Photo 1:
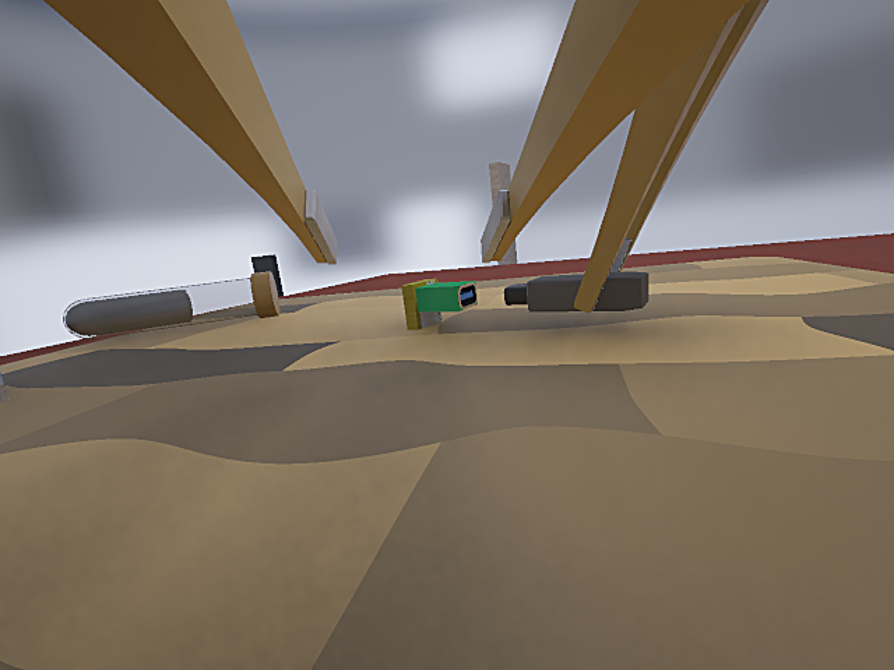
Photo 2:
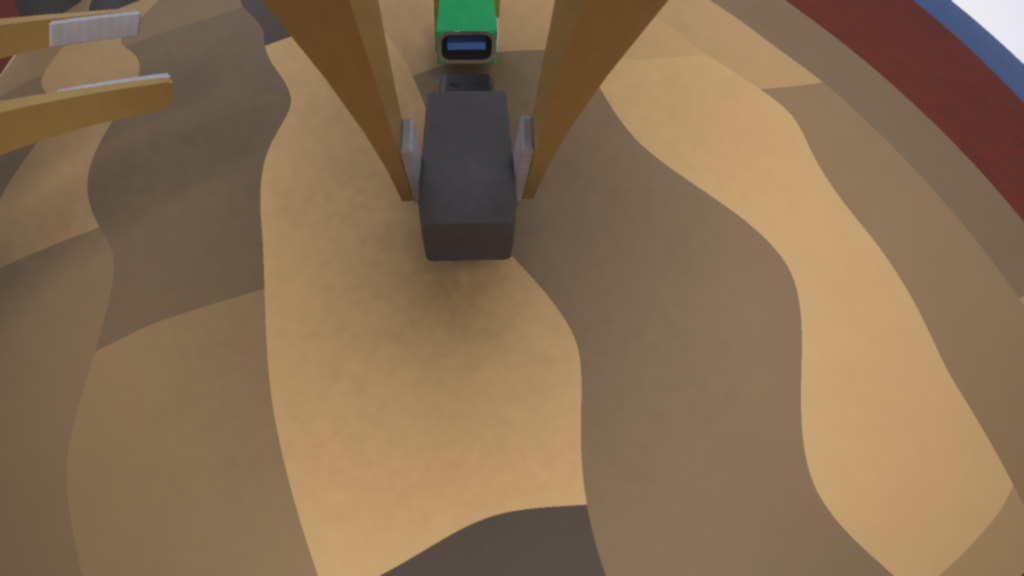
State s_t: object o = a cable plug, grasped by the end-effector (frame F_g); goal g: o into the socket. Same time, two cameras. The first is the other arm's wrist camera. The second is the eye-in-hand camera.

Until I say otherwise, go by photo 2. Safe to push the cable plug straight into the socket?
Yes. It's lined up and straight, so guide it straight in.
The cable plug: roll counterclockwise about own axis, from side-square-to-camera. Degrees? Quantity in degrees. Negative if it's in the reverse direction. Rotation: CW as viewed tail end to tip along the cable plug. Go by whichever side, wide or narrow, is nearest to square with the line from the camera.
0.0
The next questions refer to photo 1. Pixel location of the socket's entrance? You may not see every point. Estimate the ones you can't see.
x=468, y=295
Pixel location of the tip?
x=510, y=294
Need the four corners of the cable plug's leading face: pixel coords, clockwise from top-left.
x=503, y=287, x=516, y=283, x=517, y=300, x=504, y=306
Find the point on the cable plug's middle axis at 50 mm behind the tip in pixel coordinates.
x=640, y=290
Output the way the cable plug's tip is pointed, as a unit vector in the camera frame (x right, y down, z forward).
[-0.84, -0.02, 0.54]
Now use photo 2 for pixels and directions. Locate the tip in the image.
x=466, y=86
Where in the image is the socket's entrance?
x=466, y=47
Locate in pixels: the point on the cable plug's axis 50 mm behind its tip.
x=468, y=235
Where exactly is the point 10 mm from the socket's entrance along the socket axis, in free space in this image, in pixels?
x=466, y=65
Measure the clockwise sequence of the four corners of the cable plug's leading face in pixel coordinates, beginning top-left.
x=439, y=74, x=493, y=73, x=492, y=98, x=440, y=98
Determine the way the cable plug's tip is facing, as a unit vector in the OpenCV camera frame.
[-0.07, -0.82, 0.57]
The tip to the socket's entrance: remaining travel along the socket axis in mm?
20.5 mm
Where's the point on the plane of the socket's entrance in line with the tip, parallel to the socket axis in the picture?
x=466, y=47
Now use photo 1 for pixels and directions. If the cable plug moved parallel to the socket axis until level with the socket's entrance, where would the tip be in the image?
x=468, y=295
